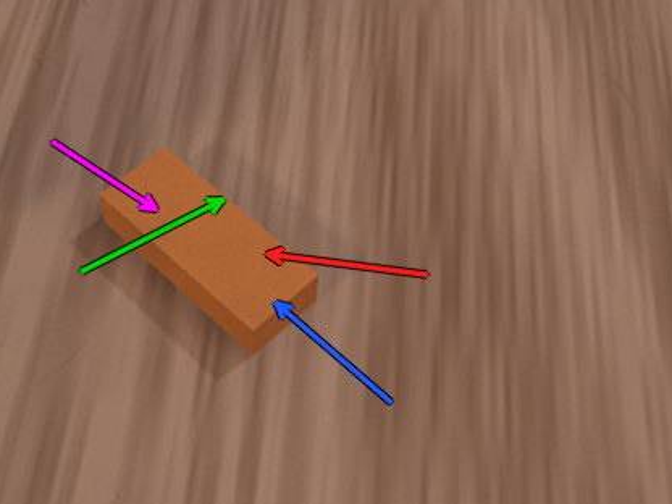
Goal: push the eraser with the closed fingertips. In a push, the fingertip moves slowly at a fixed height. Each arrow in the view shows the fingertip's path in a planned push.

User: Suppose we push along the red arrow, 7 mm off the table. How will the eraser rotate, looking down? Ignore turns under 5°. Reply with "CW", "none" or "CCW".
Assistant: CW
